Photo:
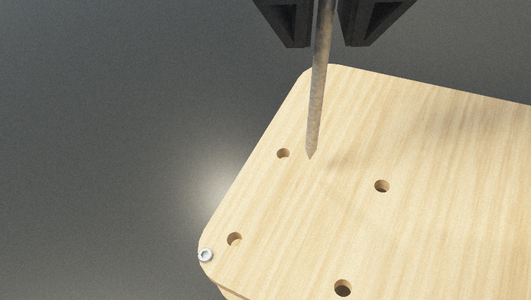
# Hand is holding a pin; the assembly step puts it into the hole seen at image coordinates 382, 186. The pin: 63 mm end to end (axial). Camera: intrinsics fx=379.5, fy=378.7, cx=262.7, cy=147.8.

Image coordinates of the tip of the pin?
(309, 159)

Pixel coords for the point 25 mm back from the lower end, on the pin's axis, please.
(315, 103)

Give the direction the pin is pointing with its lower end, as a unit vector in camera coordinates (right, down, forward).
[0.02, 0.64, 0.76]

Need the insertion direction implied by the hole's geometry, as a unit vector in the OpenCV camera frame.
[0.15, 0.59, 0.79]

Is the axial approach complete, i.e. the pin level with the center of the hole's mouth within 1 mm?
no

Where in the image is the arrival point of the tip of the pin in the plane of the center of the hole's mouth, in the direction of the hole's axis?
(310, 170)

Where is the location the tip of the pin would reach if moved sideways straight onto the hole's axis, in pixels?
(384, 174)

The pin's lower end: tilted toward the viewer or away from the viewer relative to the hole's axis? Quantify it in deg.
4° toward

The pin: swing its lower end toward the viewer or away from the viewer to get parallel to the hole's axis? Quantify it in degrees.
4° away

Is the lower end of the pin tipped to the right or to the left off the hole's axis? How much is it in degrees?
7° left

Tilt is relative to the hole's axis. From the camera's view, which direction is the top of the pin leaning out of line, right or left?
Right

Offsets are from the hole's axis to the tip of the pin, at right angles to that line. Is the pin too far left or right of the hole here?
left

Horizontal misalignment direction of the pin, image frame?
left

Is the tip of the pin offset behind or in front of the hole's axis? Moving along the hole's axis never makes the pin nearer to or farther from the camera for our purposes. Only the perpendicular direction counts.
behind
